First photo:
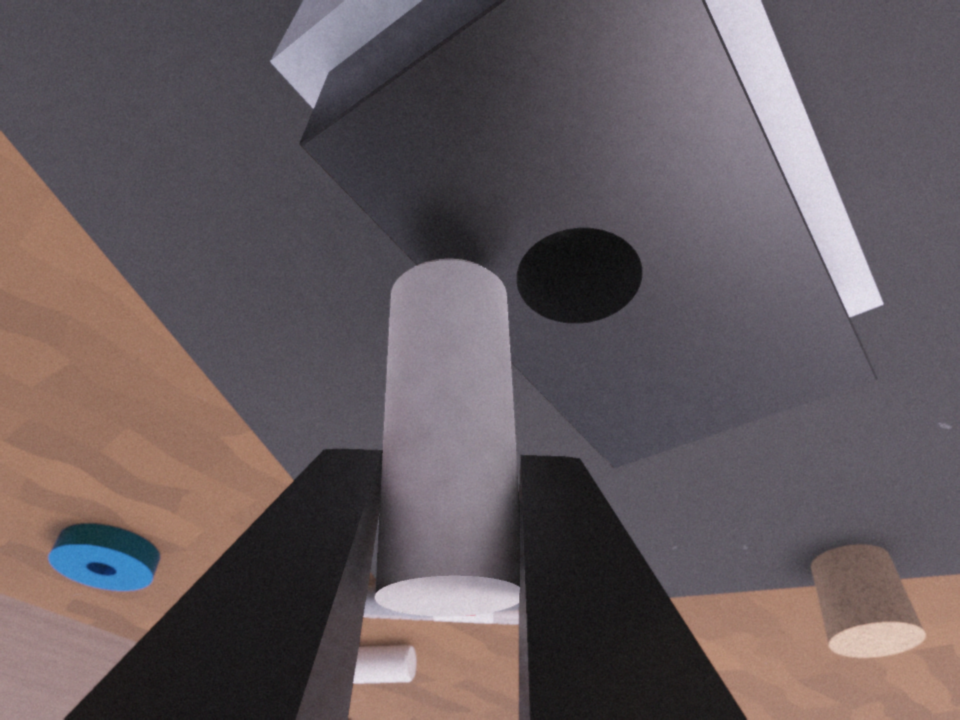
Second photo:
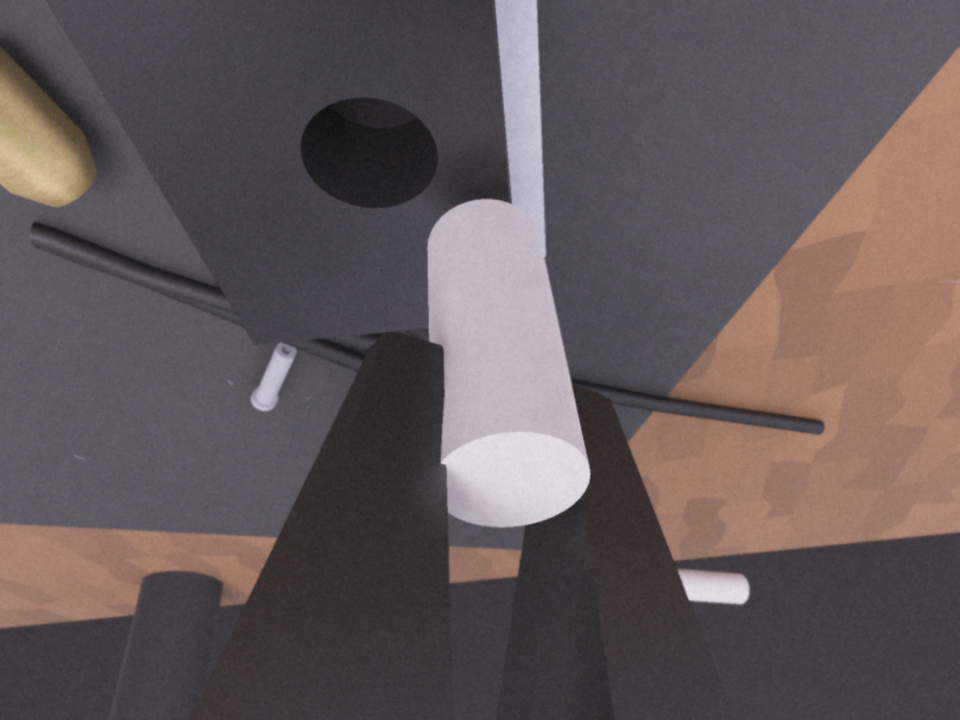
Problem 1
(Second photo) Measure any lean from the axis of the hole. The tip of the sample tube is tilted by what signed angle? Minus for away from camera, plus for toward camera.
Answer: -10.4°
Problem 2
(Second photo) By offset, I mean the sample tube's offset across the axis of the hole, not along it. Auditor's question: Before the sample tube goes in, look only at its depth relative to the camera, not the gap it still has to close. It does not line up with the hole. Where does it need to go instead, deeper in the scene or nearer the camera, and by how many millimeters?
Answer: Nearer the camera, 10.1 mm
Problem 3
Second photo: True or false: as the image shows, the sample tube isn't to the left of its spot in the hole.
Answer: True
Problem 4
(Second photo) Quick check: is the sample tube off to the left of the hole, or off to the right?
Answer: It's off to the right.
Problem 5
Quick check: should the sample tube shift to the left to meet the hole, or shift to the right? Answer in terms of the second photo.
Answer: It should shift to the left.
